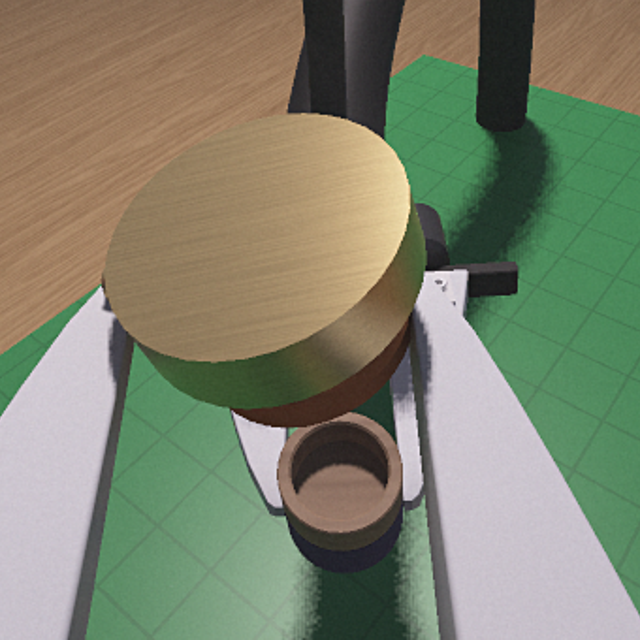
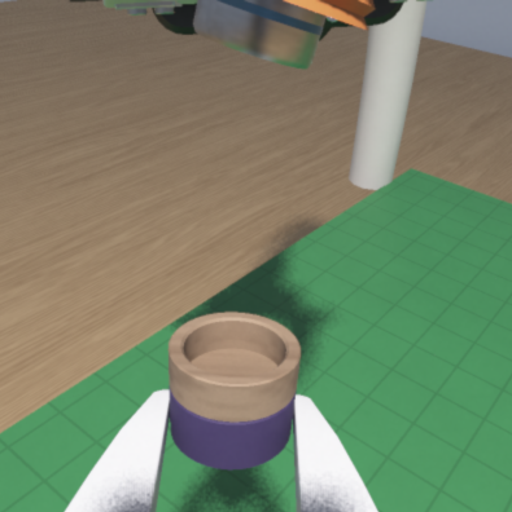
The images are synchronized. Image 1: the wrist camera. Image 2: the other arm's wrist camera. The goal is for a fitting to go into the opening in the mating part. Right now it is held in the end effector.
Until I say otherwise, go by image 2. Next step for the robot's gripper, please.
Swing the fitting's back end 12 deg to the left, pivoting on its tip. Shift the fitting 7 mm nearer to the camera. Then slide it straight in.
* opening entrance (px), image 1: (339, 468)
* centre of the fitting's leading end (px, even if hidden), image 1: (320, 353)
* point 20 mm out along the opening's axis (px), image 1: (334, 429)
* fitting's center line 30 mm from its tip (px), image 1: (269, 254)
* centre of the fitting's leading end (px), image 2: (252, 49)
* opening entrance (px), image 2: (235, 344)
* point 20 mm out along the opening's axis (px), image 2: (239, 269)
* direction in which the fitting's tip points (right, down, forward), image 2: [-0.29, 0.82, 0.49]
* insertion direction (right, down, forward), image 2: [-0.09, 0.85, 0.52]
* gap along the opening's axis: 63 mm
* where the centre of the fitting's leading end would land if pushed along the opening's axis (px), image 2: (237, 329)
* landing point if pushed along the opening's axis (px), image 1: (339, 497)
